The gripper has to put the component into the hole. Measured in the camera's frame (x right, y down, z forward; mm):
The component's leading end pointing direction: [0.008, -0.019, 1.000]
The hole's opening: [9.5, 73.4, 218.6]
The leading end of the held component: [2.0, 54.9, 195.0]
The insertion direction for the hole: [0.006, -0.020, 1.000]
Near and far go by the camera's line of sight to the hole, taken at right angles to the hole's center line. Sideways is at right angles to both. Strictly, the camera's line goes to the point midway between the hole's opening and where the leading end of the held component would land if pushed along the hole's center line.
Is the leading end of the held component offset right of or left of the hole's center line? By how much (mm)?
Left, 6.1 mm

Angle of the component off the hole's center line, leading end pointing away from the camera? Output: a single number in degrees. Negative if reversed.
0.0

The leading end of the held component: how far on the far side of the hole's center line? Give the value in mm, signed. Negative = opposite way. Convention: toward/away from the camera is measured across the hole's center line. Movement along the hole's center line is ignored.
-19.5

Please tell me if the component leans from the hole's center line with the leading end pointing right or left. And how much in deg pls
Right, 0.1 deg
